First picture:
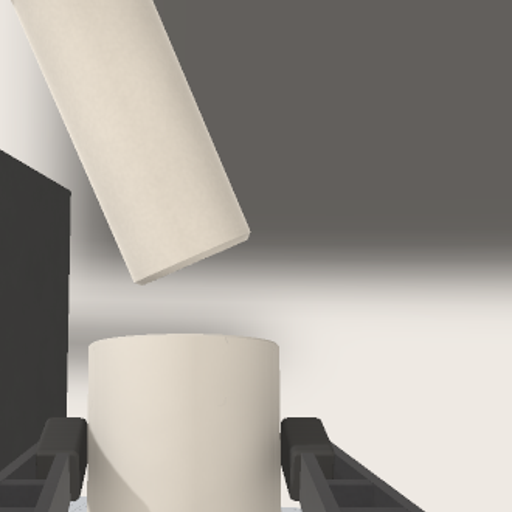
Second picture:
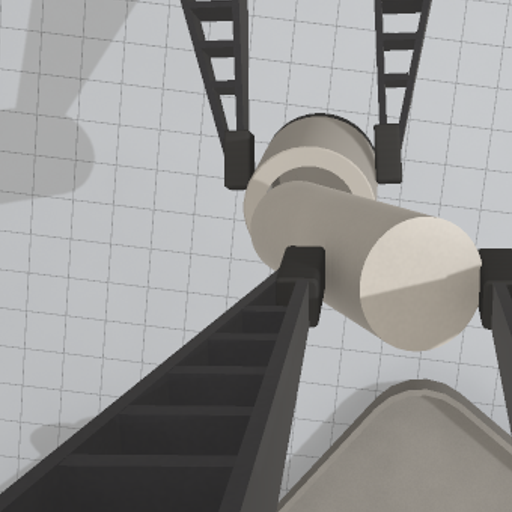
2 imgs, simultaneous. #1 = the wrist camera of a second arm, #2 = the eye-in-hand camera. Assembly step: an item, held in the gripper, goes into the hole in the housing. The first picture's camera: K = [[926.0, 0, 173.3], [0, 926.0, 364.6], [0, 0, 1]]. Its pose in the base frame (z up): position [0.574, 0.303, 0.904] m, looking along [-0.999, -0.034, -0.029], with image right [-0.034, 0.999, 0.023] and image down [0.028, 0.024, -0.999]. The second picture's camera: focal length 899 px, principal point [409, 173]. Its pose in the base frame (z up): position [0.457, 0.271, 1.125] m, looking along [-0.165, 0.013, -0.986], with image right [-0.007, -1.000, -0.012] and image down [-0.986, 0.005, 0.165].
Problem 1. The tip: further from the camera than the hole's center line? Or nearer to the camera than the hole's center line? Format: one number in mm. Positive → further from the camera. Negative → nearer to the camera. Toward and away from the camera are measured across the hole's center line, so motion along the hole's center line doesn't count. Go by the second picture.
-0.3
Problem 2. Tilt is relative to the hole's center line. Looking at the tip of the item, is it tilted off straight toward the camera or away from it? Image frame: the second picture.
Away
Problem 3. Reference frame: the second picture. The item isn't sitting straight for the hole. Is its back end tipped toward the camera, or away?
Toward
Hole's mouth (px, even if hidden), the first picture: [183, 345]
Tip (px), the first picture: [194, 262]
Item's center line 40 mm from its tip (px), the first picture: [102, 49]
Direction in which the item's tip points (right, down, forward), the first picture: [0.40, 0.91, 0.09]
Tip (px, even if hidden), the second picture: [295, 227]
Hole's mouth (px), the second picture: [309, 210]
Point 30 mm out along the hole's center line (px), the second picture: [297, 255]
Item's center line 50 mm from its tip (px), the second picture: [373, 262]
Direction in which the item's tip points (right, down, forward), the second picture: [-0.41, -0.08, 0.91]
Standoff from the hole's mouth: 14.6 mm
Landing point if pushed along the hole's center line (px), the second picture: [301, 207]
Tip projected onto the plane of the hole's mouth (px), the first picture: [194, 345]
